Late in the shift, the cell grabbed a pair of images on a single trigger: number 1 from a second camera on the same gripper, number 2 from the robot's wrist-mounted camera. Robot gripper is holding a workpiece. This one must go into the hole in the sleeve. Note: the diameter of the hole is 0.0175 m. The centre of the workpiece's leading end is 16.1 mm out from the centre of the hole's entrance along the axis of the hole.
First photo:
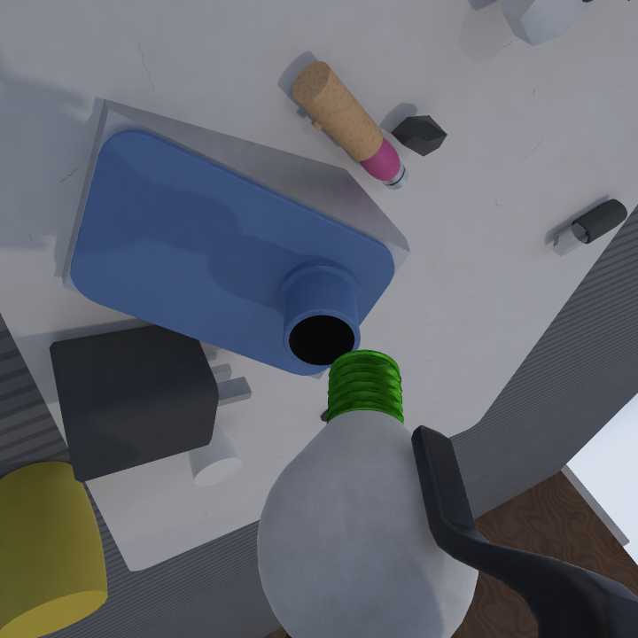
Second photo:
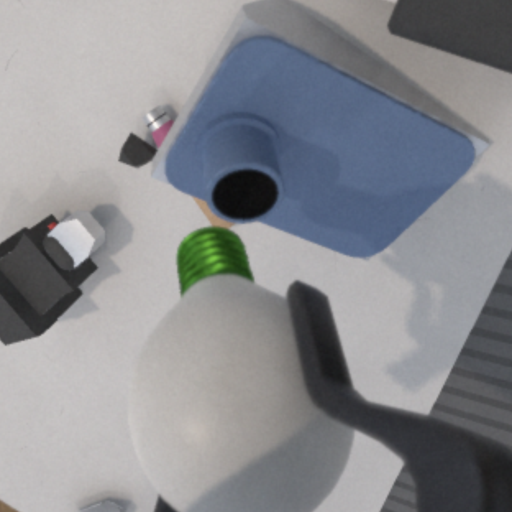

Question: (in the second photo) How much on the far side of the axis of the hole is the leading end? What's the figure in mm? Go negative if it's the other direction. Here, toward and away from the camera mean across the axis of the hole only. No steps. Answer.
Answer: 2.8
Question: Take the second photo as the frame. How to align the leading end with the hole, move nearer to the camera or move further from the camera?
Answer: Nearer
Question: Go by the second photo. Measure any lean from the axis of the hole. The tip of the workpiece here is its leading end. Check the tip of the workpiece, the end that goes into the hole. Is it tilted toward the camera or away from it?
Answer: Away from it
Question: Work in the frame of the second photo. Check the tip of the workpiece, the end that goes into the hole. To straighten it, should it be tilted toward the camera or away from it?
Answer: Toward the camera
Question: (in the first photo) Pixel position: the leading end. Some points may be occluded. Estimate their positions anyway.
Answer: (364, 371)
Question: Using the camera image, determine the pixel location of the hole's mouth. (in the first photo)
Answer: (321, 341)
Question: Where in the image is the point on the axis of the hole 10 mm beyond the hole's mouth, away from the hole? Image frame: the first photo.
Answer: (322, 367)
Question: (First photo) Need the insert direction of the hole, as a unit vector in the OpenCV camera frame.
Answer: [-0.02, -0.61, 0.79]
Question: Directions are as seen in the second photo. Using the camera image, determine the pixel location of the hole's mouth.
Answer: (245, 195)
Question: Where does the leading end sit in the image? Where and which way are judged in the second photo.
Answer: (210, 252)
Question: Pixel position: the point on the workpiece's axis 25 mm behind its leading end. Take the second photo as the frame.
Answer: (226, 334)
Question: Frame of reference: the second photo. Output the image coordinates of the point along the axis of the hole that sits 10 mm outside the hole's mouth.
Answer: (249, 222)
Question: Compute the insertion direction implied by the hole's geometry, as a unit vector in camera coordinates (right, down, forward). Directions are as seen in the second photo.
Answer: [-0.02, -0.61, 0.79]
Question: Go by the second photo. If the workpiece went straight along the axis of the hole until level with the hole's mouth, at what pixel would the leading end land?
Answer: (207, 207)
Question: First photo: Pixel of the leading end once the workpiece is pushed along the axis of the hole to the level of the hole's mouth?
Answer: (359, 329)
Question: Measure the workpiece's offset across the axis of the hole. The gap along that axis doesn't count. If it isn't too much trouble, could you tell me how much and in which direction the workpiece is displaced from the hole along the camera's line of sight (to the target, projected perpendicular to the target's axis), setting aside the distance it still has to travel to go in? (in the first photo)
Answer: 3.1 mm toward the camera
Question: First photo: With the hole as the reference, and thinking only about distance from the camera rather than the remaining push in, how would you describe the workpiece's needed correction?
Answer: Further from the camera
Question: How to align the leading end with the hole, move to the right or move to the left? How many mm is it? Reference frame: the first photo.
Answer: 10.0 mm left
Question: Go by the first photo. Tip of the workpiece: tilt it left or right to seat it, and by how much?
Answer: Left by 5.1°
